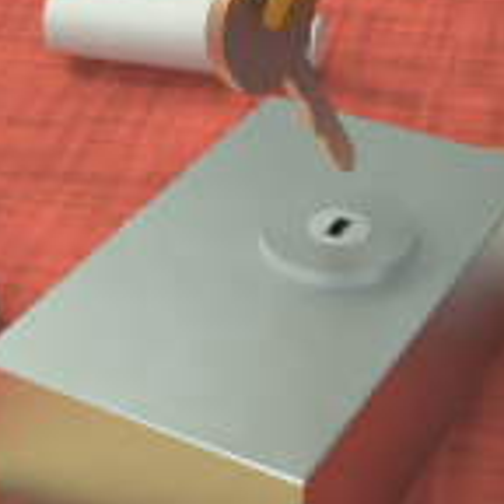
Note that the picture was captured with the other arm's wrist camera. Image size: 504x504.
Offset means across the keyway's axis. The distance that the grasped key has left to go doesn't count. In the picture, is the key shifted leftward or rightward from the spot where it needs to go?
It's shifted rightward.
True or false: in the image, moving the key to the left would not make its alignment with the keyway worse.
True
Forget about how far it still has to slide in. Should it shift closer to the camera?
Yes
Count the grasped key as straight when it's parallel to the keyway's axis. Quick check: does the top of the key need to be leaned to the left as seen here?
No.
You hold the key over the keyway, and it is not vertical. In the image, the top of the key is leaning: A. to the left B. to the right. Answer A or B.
A
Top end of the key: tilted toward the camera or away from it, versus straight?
Toward
